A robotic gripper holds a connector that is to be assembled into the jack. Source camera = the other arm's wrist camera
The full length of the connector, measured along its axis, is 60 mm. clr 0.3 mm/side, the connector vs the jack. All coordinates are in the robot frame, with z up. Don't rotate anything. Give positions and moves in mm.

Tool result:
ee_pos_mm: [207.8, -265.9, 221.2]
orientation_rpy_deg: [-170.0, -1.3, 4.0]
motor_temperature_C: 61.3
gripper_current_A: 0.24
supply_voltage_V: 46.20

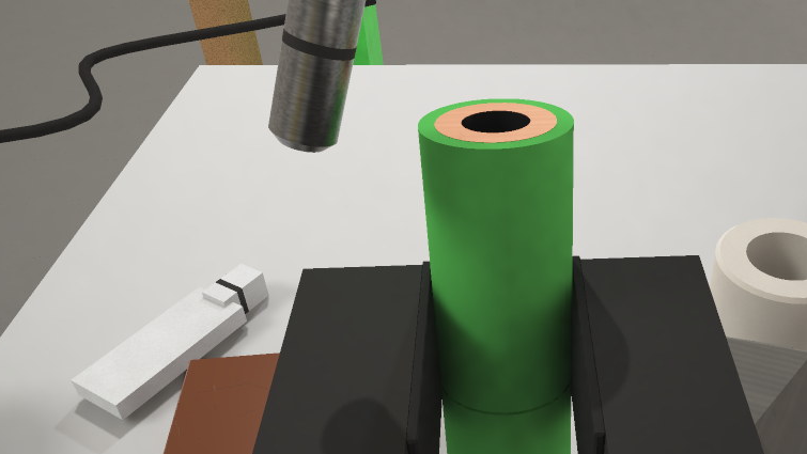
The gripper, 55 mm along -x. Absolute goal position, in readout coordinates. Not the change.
[152.8, -265.9, 221.2]
